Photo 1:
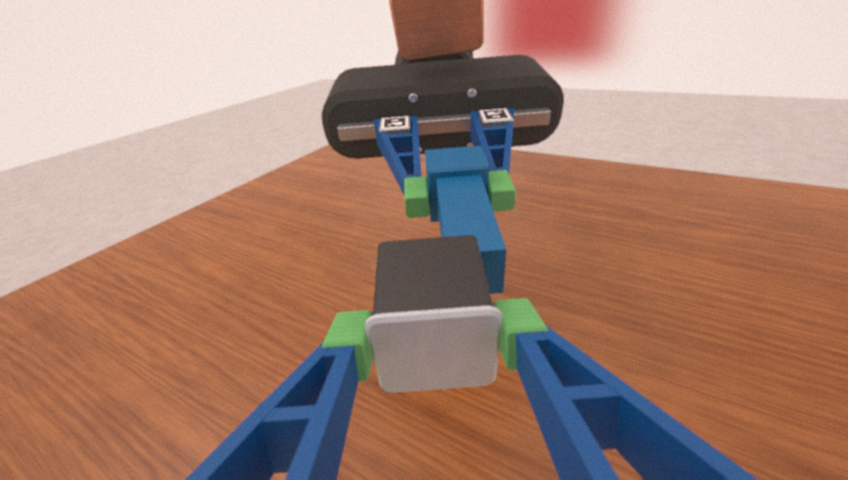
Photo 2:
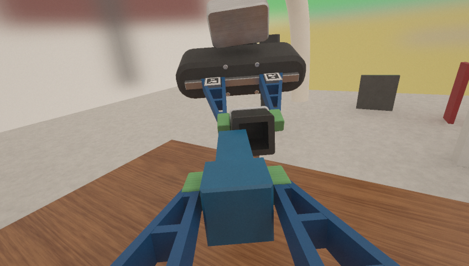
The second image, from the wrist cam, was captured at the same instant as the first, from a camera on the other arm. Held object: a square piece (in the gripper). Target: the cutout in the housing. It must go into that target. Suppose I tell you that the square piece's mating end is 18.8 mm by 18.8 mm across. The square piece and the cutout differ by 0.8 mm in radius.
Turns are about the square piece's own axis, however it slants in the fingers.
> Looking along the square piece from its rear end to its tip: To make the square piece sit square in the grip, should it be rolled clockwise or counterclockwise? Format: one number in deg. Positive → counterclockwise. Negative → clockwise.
0
